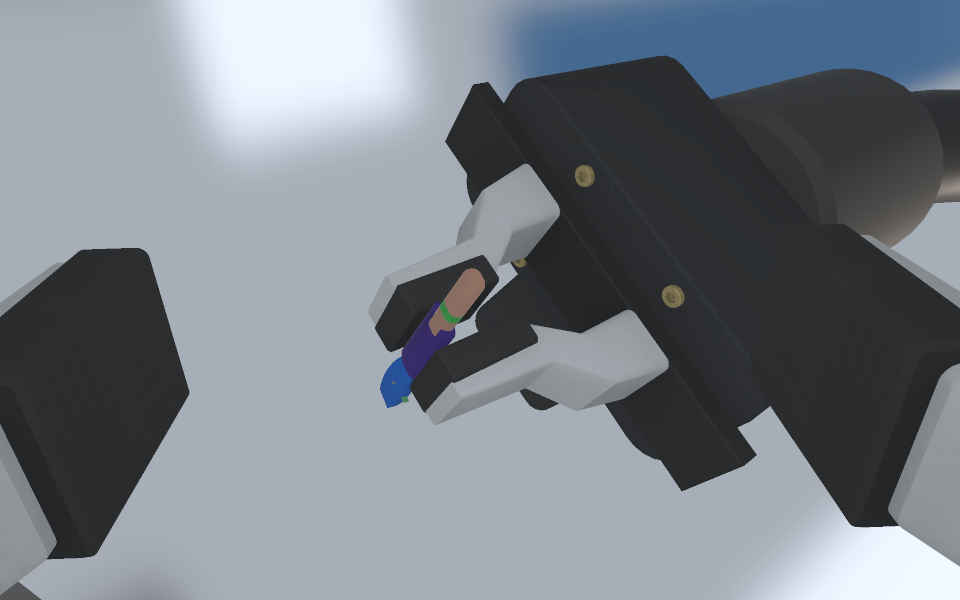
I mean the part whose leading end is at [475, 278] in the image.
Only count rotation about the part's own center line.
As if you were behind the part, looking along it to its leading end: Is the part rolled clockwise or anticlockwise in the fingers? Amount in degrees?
10 deg anticlockwise
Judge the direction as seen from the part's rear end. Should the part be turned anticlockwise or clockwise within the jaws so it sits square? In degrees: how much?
10 deg clockwise
